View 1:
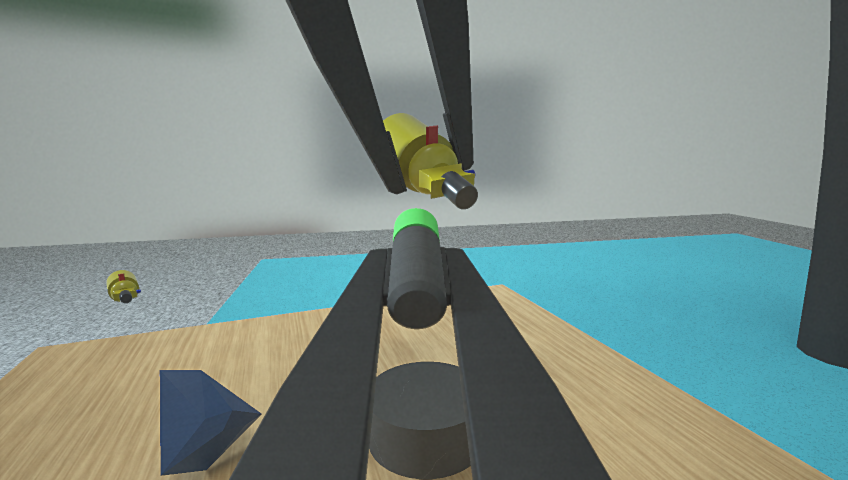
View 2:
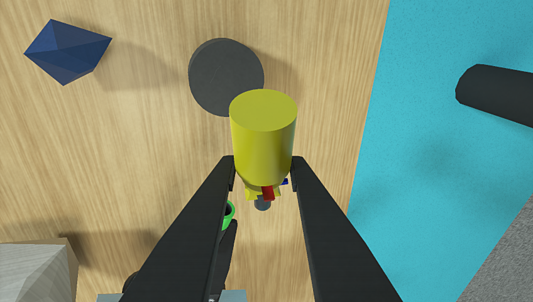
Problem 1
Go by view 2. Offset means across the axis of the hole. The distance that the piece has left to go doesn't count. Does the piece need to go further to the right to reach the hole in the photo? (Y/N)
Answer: N
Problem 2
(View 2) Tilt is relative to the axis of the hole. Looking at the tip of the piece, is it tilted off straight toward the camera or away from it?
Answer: Away
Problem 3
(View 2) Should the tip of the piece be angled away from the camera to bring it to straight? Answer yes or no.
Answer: no
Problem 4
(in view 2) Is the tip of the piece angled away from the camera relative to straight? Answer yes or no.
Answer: yes
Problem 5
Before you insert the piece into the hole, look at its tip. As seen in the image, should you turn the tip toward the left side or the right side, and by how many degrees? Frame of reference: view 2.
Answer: The left side, 17.4 degrees
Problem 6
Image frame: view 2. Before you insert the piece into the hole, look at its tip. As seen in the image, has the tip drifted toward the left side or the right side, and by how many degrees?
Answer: The right side, 17.4 degrees
